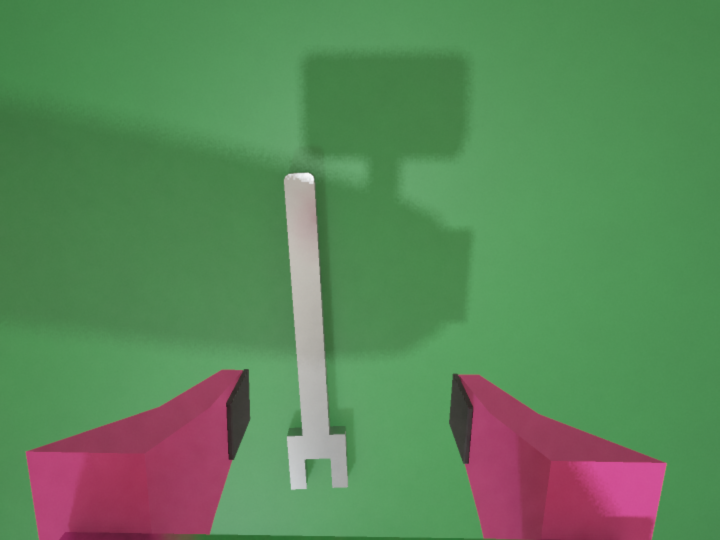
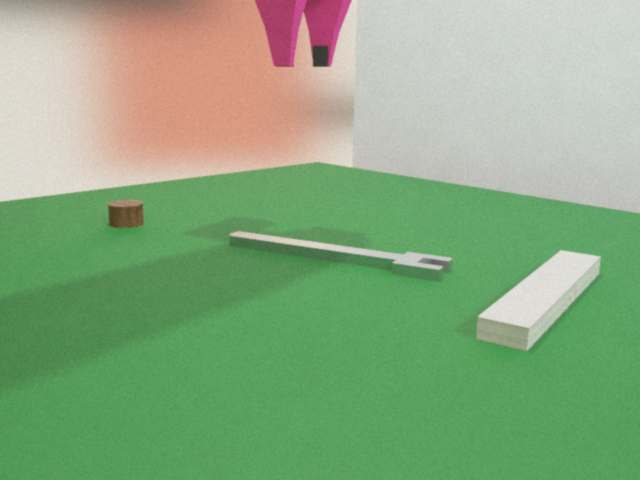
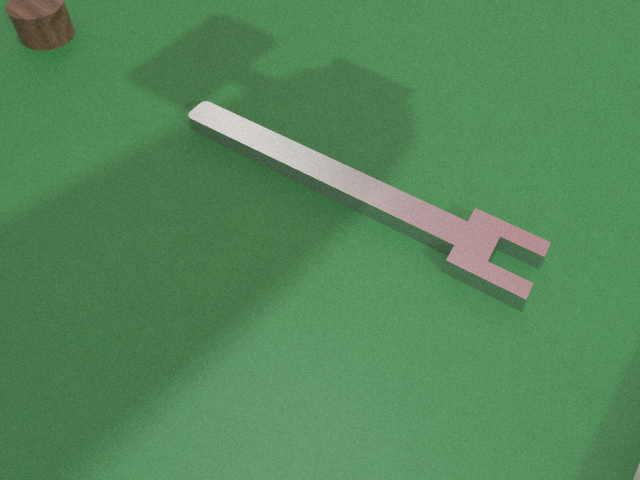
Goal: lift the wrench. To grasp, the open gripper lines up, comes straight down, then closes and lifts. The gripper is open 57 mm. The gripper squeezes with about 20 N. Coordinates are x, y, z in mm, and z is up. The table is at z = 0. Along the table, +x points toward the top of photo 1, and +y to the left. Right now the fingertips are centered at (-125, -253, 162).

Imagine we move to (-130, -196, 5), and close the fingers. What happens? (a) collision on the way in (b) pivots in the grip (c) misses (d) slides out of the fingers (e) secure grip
a

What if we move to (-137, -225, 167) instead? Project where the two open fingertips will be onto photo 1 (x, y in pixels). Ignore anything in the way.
(147, 444) and (352, 447)

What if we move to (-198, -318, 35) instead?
(415, 403) and (513, 405)

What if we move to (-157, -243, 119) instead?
(251, 417) and (399, 420)

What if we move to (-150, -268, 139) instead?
(310, 428) and (476, 431)
